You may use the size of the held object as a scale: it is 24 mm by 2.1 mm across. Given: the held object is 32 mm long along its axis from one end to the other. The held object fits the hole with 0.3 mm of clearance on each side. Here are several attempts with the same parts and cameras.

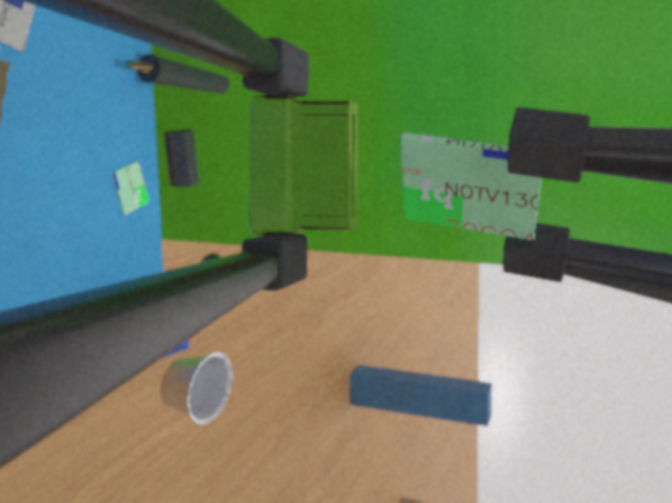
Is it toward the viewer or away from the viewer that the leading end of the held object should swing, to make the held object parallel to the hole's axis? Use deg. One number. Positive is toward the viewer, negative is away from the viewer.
+7
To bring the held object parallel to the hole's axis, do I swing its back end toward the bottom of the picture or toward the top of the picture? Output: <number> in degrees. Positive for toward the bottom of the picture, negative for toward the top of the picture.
-8
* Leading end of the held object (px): (404, 177)
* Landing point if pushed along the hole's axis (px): (353, 177)

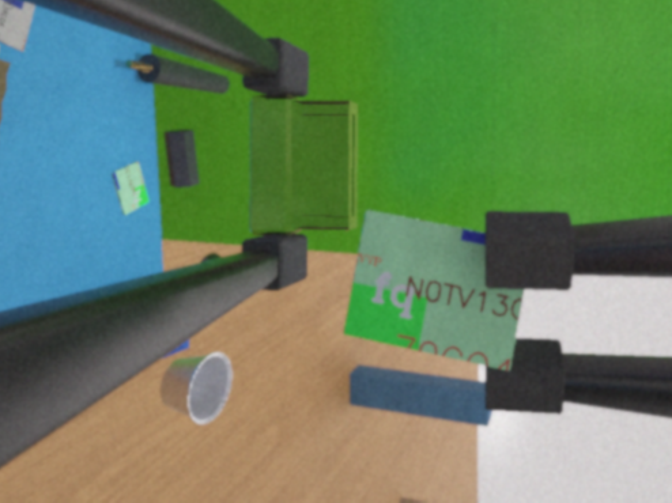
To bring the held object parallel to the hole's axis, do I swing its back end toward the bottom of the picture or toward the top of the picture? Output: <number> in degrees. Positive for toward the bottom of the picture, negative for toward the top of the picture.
-10
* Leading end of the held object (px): (355, 271)
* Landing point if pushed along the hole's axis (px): (319, 270)

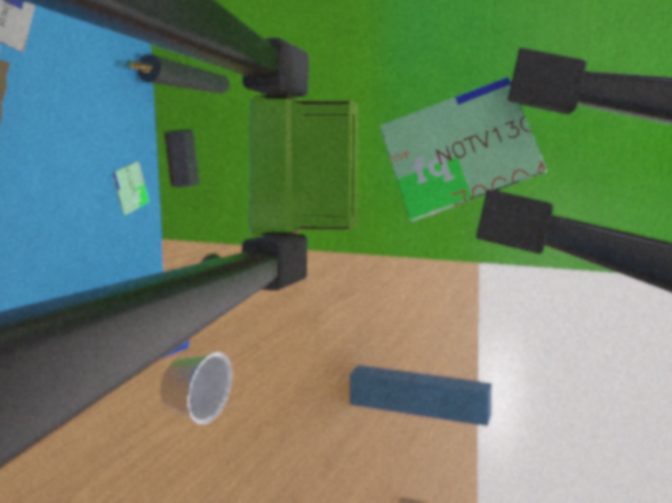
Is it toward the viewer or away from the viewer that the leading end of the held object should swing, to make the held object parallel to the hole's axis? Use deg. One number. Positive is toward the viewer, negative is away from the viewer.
-1
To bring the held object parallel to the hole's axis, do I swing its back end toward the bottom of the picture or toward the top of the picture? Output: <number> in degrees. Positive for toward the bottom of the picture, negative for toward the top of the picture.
+21
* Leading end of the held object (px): (395, 173)
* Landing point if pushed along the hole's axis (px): (348, 172)

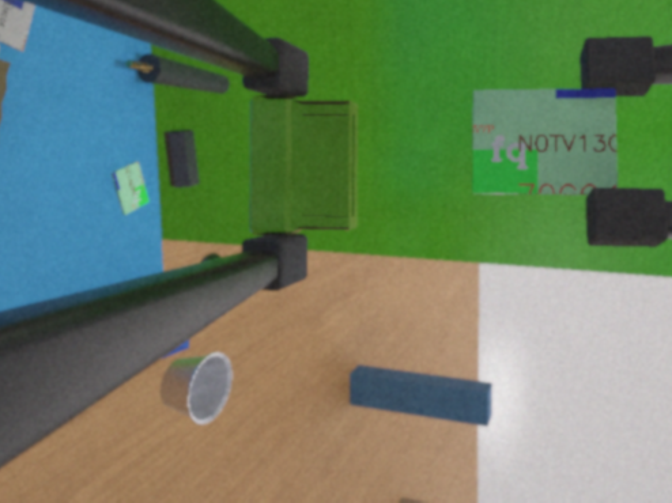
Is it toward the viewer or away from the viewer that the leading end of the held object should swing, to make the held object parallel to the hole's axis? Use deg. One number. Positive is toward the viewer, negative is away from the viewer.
0
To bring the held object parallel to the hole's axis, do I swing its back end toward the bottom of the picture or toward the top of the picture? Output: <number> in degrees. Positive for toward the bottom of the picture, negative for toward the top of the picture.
0
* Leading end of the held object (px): (472, 141)
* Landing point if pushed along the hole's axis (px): (351, 142)

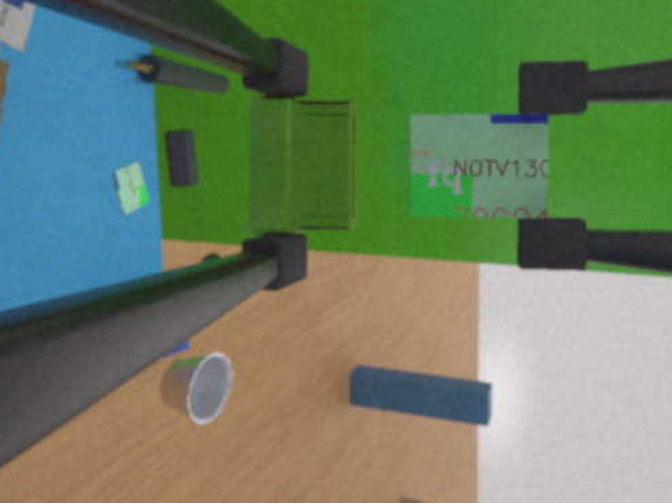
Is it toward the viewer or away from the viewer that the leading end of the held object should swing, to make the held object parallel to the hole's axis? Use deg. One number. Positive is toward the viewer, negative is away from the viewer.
0
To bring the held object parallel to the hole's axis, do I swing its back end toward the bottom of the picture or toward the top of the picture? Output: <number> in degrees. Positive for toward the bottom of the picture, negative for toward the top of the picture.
0
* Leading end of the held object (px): (410, 165)
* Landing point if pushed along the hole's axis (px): (353, 165)

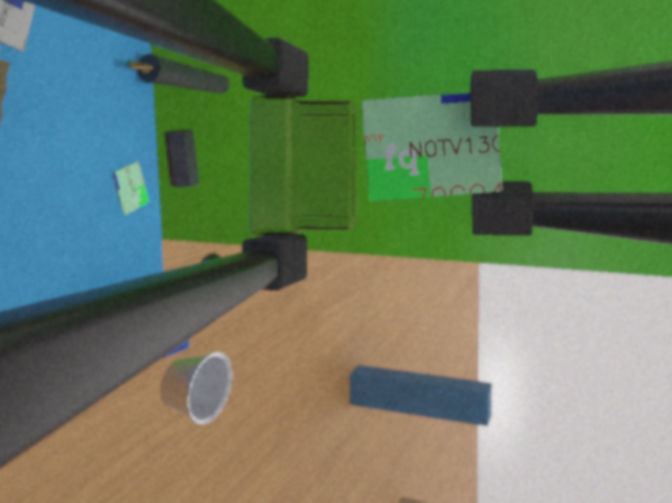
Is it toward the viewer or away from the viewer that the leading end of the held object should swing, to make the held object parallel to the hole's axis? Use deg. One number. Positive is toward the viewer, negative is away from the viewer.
-8
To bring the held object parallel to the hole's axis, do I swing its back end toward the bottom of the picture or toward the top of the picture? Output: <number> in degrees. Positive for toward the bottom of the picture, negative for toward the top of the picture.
+4
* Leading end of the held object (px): (365, 151)
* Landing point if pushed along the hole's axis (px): (353, 151)

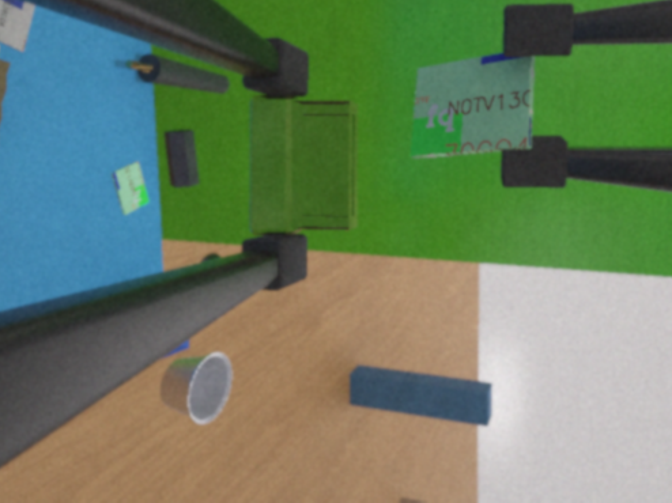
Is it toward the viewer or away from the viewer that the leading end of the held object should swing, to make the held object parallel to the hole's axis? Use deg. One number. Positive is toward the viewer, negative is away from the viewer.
+26
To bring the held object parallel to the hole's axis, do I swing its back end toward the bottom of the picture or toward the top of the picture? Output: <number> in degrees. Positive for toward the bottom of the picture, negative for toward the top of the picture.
+5
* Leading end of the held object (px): (415, 113)
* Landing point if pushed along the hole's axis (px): (365, 113)

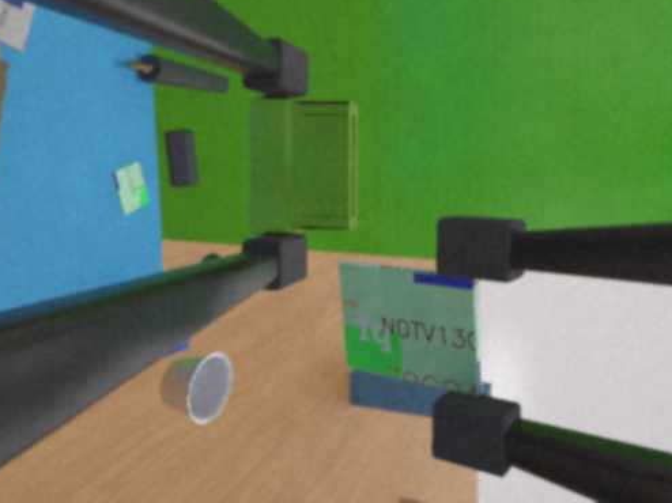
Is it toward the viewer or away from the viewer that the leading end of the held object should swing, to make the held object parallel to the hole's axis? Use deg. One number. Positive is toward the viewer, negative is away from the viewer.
+22
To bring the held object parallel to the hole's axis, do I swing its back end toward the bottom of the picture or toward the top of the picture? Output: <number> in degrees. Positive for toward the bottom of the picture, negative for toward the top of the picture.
-3
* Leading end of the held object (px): (345, 313)
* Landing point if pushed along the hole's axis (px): (340, 313)
